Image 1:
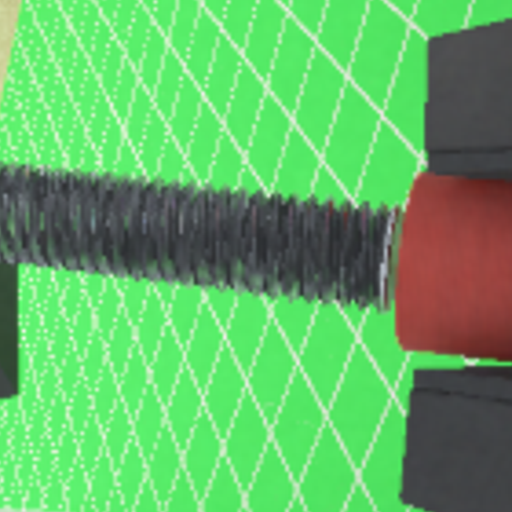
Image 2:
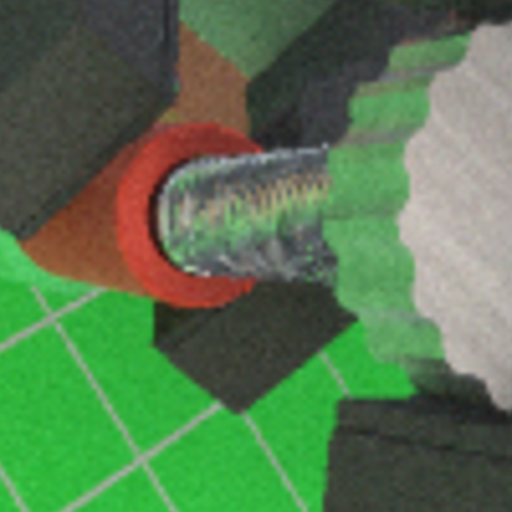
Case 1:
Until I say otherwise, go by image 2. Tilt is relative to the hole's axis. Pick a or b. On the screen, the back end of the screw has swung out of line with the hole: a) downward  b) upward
b
